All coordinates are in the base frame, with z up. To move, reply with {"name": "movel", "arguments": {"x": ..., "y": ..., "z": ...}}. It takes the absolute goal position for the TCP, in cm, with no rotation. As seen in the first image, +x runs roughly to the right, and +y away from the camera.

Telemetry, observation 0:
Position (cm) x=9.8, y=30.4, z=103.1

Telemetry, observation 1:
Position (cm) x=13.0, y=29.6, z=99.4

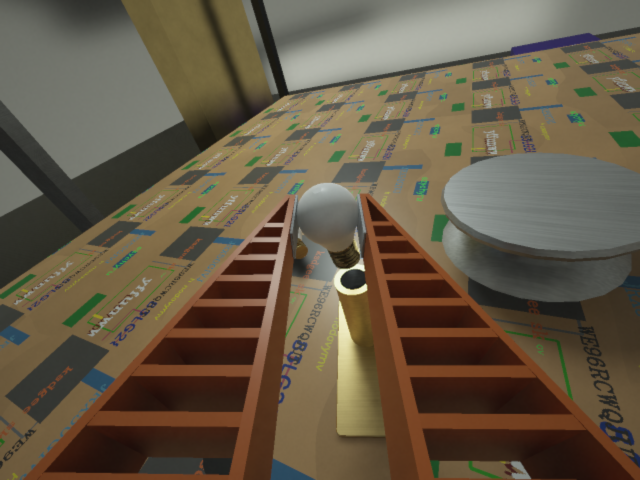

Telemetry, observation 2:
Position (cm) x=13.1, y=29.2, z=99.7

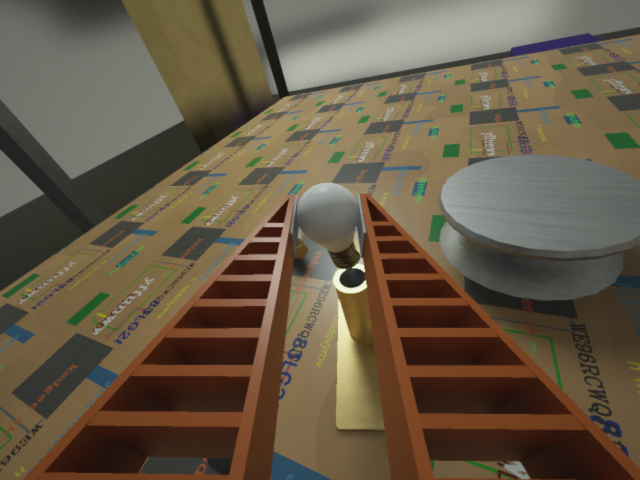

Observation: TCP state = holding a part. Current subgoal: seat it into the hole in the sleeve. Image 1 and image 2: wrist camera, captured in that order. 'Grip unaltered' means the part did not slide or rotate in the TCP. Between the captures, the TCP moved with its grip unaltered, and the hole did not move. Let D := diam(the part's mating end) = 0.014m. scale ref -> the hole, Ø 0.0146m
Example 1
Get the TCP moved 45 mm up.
{"name": "movel", "arguments": {"x": 13.1, "y": 29.2, "z": 104.2}}
